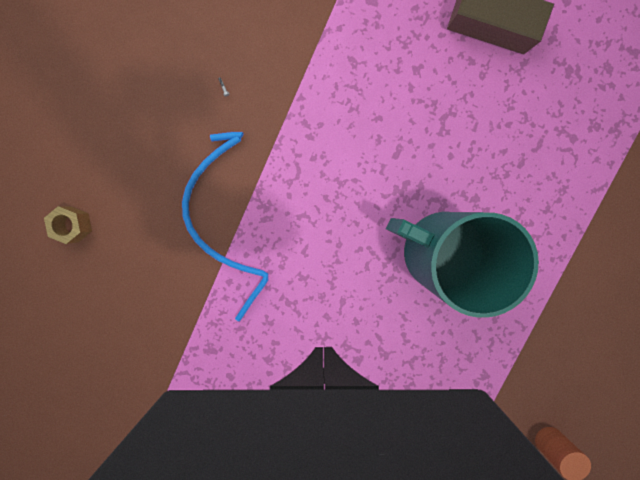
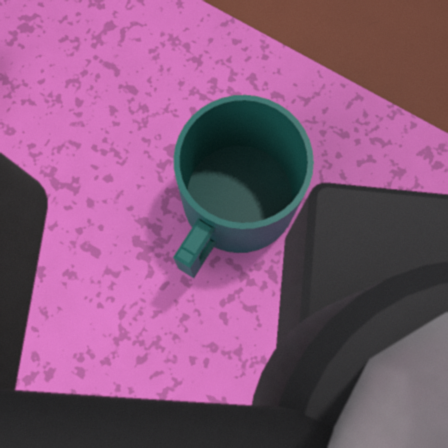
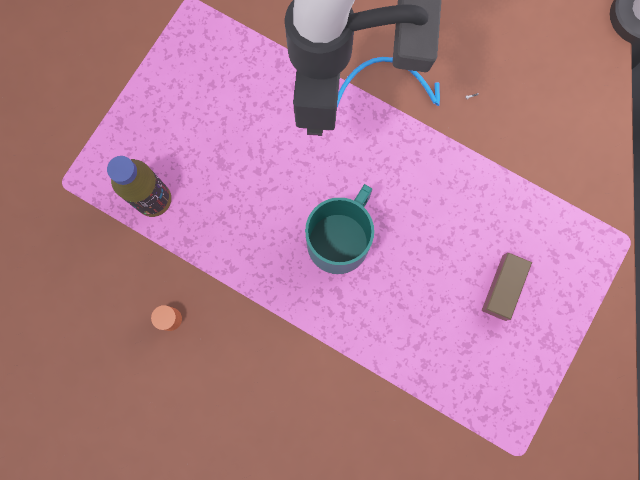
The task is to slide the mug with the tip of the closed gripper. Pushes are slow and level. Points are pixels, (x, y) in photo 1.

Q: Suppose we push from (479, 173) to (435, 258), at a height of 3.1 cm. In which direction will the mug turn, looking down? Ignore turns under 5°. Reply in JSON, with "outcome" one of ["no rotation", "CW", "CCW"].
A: {"outcome": "CCW"}
